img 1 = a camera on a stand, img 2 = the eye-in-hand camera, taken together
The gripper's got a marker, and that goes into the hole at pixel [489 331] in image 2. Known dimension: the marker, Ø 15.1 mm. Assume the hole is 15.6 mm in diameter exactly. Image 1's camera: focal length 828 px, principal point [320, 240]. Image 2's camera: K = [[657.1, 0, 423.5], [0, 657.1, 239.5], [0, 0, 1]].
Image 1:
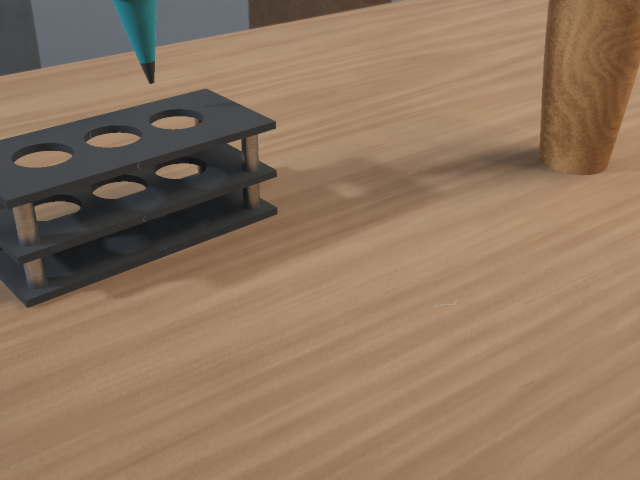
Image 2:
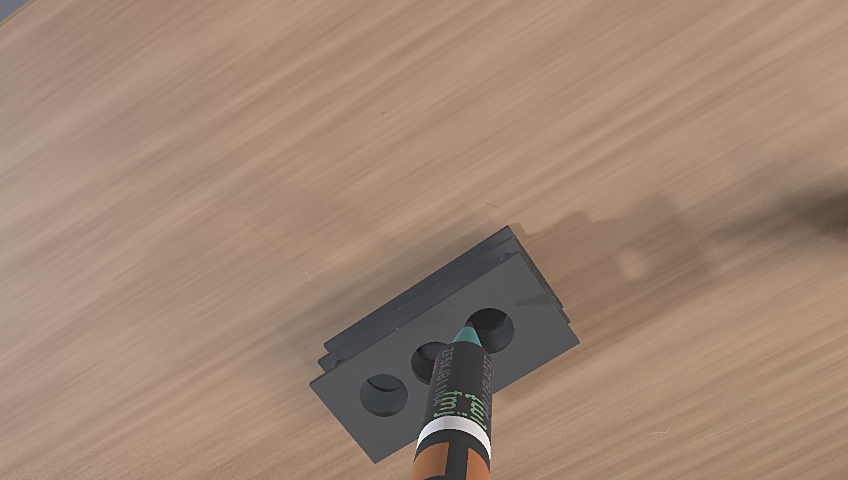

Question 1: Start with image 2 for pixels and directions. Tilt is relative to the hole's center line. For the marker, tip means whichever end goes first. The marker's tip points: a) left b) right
b
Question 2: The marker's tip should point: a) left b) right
a
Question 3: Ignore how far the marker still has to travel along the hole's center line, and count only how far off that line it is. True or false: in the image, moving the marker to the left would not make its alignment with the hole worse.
False
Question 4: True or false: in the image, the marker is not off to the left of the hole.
False
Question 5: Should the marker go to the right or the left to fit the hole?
It should go to the right.
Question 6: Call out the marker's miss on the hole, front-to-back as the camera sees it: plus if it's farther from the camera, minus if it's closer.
-7.4 mm
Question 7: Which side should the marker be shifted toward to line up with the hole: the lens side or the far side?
the far side
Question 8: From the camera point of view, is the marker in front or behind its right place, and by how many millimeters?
In front, 7.4 mm
